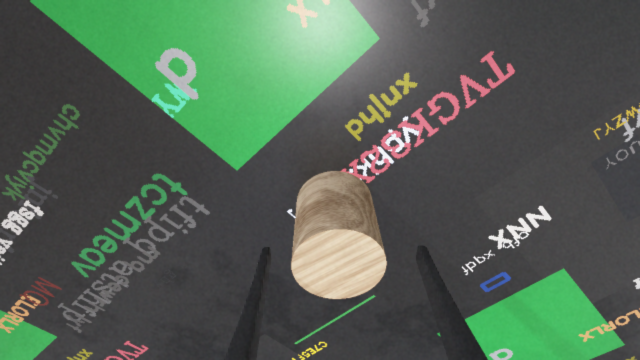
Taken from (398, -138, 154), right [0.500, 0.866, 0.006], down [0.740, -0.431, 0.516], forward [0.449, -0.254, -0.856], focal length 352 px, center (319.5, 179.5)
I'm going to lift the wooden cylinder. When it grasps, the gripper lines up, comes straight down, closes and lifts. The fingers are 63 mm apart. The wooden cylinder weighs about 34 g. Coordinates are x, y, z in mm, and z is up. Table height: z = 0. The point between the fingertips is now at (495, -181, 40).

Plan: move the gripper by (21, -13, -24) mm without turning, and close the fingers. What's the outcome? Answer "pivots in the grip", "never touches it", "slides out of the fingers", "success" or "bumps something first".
slides out of the fingers
